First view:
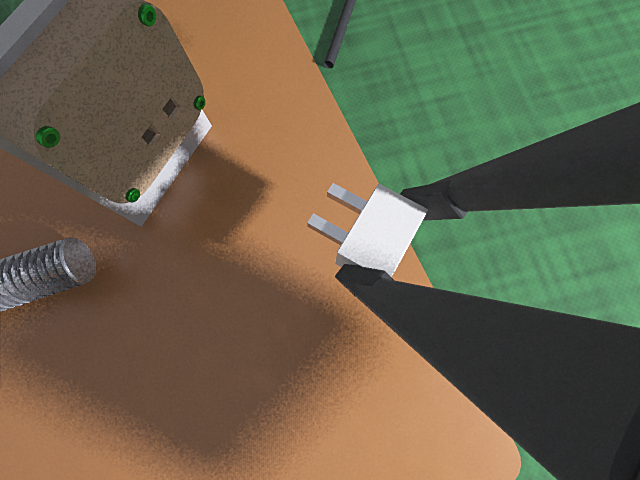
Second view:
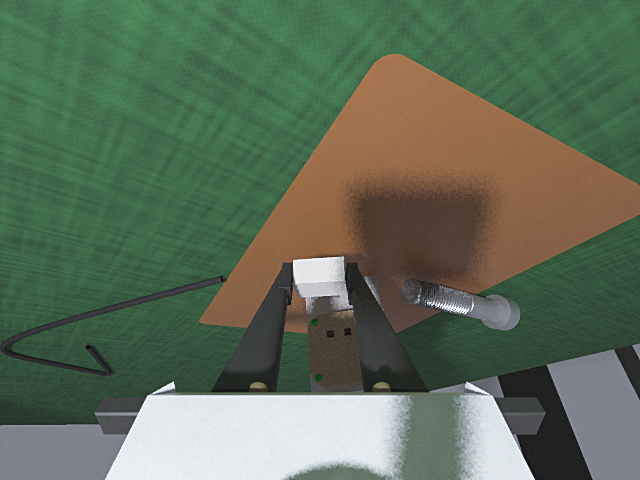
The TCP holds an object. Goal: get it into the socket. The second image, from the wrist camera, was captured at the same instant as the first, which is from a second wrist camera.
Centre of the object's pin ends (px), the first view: [320, 204]
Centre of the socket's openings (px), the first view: [160, 122]
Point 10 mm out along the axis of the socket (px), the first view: [184, 134]
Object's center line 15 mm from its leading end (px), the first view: [362, 227]
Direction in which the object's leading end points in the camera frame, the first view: [-0.86, -0.49, 0.15]
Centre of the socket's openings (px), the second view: [338, 332]
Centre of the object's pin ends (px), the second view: [325, 295]
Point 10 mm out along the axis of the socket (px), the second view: [337, 327]
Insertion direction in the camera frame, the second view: [0.16, 0.52, 0.84]
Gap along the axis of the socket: 61.5 mm
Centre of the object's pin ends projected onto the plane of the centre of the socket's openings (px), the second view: [338, 329]
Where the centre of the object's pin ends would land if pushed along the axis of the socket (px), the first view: [164, 126]

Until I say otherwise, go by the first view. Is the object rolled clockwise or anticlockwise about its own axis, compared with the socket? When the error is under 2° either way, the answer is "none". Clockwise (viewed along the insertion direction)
Clockwise

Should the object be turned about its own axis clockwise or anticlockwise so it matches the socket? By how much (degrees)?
Anticlockwise, 4°

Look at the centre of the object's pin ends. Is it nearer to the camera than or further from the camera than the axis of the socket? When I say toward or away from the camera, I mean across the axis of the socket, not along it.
Further

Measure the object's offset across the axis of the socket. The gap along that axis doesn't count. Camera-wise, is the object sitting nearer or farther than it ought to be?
farther

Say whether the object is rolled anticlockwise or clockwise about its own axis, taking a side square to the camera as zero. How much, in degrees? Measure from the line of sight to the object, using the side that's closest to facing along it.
Clockwise, 21°

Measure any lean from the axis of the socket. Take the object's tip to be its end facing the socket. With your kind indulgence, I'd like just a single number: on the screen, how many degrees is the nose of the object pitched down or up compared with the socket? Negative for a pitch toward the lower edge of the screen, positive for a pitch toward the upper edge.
+2°

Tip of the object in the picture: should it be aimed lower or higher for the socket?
lower

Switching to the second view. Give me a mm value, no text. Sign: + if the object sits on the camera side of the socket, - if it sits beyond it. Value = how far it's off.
-2.1

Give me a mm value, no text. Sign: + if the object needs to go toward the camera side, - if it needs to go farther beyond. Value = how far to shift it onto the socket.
2.1
